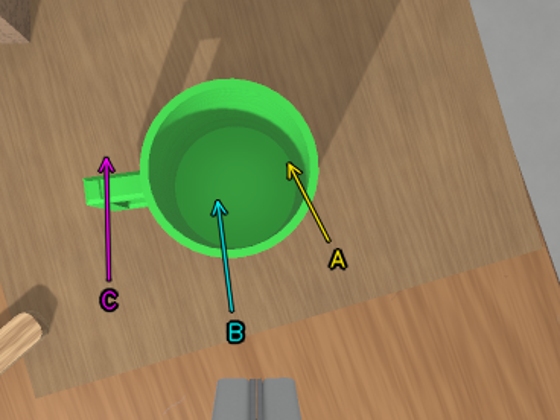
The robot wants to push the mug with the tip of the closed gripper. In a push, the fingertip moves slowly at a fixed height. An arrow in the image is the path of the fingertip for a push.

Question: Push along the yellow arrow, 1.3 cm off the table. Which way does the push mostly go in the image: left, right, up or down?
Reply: up

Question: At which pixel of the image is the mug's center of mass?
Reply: (220, 182)

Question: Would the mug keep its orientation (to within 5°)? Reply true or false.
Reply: false
